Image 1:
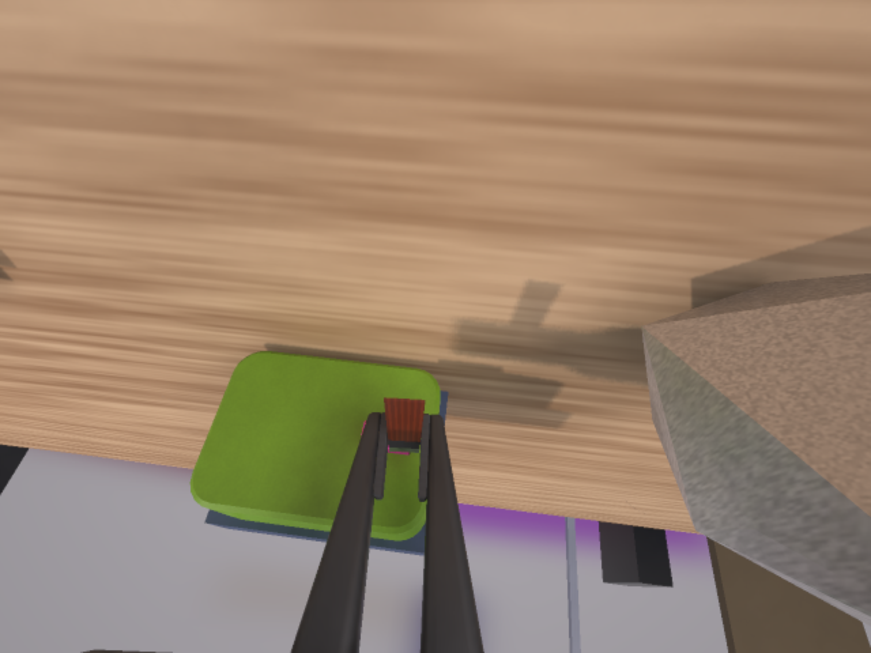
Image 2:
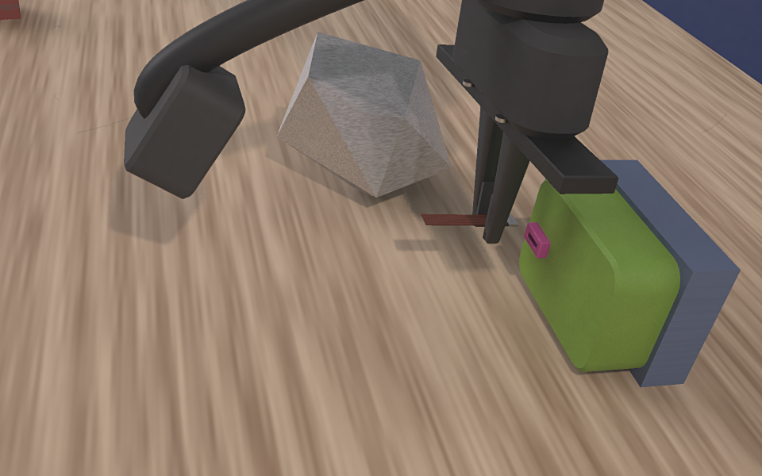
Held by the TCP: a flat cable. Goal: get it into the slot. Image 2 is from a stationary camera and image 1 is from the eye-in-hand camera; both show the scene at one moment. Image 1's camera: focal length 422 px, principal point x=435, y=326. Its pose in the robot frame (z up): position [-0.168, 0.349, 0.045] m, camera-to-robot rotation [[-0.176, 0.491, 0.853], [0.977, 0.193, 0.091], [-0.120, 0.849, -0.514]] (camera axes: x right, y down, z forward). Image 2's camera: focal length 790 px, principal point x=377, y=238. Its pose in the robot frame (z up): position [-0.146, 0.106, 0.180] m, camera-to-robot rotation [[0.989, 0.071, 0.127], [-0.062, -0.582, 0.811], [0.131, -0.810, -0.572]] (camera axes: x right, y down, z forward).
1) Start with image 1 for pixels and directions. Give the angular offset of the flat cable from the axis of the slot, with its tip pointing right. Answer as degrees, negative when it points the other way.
-2.6
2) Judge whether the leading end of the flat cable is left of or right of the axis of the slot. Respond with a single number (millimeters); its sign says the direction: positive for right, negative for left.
3.9
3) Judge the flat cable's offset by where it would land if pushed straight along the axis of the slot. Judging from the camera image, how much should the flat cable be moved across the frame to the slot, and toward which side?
3.9 mm toward the left
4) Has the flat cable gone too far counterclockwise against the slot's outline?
Yes
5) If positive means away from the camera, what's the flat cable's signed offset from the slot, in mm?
-7.1 mm
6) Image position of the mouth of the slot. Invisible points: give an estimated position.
x=386, y=435
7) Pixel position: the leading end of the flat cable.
x=404, y=450
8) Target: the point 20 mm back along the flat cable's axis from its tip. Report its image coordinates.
x=404, y=427
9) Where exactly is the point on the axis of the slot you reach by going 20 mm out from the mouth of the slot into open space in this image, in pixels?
x=379, y=411
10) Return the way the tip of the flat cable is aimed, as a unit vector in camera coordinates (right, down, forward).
[-0.06, 0.51, 0.86]
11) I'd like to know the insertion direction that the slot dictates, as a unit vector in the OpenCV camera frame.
[-0.02, 0.52, 0.86]
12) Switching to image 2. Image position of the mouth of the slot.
x=531, y=240
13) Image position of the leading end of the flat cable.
x=515, y=220
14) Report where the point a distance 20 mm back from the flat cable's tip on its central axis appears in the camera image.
x=466, y=220
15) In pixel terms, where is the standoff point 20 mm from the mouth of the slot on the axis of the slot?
x=484, y=241
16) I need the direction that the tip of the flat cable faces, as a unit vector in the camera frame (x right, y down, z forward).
[0.98, 0.01, 0.22]
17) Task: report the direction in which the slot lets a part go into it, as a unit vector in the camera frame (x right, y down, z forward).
[0.97, -0.02, 0.26]
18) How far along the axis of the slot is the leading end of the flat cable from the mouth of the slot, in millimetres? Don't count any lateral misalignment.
5.9 mm
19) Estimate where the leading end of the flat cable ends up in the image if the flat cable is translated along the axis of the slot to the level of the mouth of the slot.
x=529, y=220
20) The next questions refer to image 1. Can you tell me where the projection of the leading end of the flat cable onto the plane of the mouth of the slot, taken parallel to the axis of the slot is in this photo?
x=405, y=455
